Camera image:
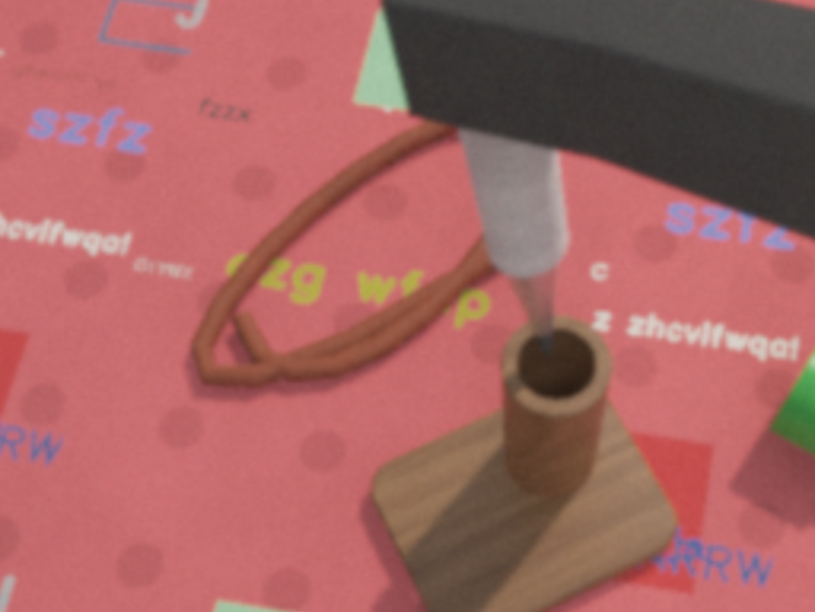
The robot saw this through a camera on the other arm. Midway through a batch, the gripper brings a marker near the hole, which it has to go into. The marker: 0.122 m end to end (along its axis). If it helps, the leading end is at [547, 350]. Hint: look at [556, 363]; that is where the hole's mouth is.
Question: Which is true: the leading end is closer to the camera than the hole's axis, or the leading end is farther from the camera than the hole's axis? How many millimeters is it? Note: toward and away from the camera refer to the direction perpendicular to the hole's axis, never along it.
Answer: Farther, 1.9 mm
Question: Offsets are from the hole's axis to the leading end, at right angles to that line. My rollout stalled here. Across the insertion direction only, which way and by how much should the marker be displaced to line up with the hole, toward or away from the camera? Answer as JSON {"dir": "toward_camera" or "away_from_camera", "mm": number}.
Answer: {"dir": "toward_camera", "mm": 1.9}
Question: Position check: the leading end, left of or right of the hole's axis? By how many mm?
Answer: Left, 1.9 mm
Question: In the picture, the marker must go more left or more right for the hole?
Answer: More right
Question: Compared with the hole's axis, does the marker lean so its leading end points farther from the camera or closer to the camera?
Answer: Closer
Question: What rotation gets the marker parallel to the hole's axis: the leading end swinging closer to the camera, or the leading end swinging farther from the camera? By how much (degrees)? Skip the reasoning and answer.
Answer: Farther, 4 degrees
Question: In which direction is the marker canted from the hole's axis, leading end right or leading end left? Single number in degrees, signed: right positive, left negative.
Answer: 7
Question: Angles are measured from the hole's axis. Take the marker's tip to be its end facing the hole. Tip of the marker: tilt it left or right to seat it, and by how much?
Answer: Left by 7°
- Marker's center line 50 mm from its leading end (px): [511, 154]
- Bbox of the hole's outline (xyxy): [516, 327, 596, 400]
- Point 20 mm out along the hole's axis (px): [560, 308]
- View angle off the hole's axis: 28 degrees
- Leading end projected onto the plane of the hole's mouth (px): [547, 354]
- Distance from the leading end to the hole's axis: 2.7 mm
